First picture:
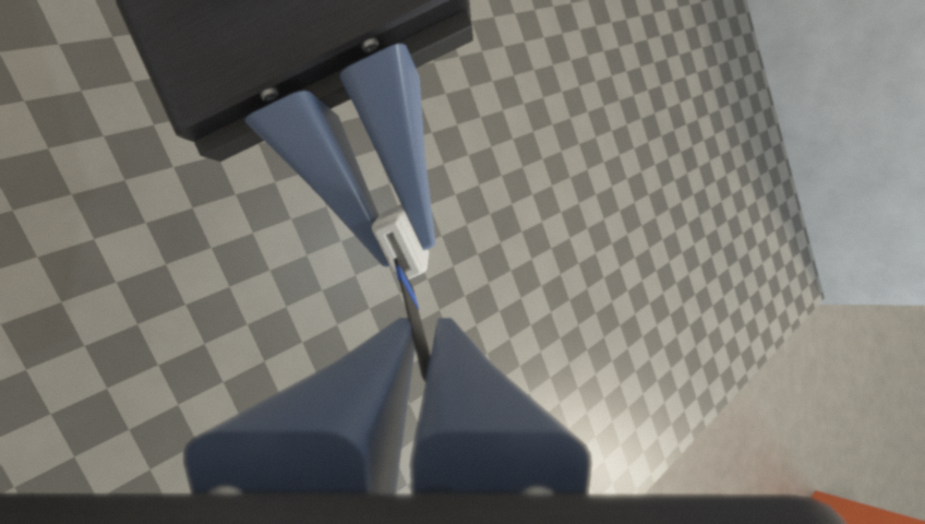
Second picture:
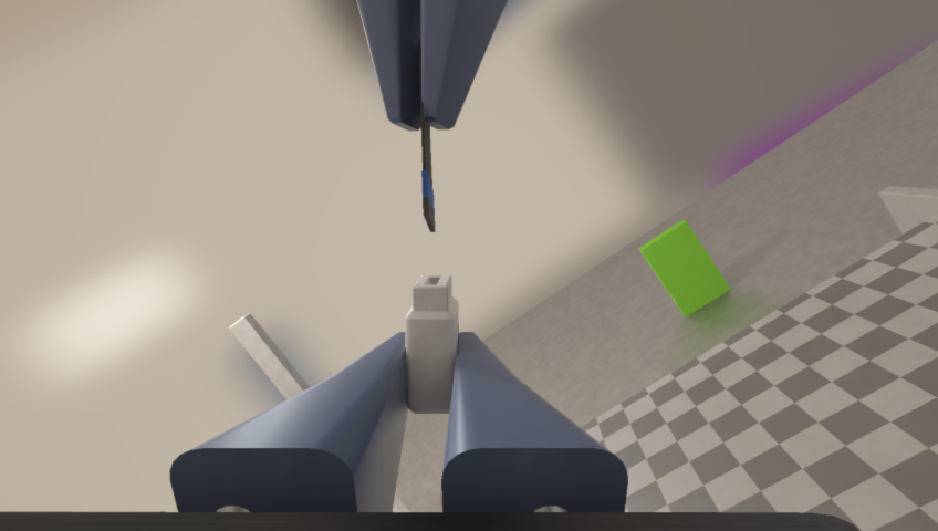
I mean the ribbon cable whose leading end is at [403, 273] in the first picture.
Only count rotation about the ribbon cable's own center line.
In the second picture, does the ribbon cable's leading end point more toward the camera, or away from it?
toward
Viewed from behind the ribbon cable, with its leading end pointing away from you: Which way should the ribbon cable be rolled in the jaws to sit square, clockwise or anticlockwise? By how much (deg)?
clockwise, 19°
